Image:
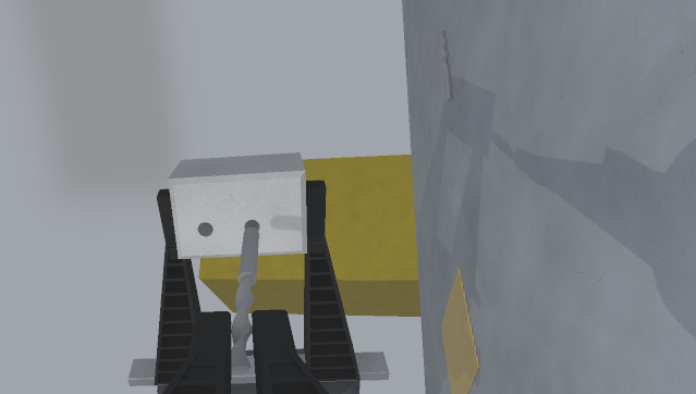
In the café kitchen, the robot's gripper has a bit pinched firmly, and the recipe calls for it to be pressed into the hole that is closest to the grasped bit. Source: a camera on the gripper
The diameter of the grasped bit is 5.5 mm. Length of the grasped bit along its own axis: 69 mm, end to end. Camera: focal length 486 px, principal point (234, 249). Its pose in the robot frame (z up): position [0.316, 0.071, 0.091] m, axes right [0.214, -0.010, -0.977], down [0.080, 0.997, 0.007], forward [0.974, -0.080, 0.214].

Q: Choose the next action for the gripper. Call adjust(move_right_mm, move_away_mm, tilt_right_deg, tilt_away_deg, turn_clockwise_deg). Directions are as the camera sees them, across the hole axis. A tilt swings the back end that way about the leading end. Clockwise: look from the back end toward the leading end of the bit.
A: adjust(0.1, 1.5, 1, -5, 0)
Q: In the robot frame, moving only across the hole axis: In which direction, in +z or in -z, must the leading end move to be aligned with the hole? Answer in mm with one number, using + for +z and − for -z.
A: 0.1
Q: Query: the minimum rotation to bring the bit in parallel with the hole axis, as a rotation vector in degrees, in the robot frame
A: [-1, -1, 5]
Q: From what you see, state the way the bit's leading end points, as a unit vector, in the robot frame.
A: [0.83, -0.54, 0.11]
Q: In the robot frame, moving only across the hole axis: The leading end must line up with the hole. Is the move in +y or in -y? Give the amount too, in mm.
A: +y, 1.3 mm
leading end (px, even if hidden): (251, 233)
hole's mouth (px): (252, 227)
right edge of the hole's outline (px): (259, 227)
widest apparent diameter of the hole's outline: 16 px
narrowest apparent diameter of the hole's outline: 14 px
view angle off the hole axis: 20 degrees
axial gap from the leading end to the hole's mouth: 10.5 mm
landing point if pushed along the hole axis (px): (252, 223)
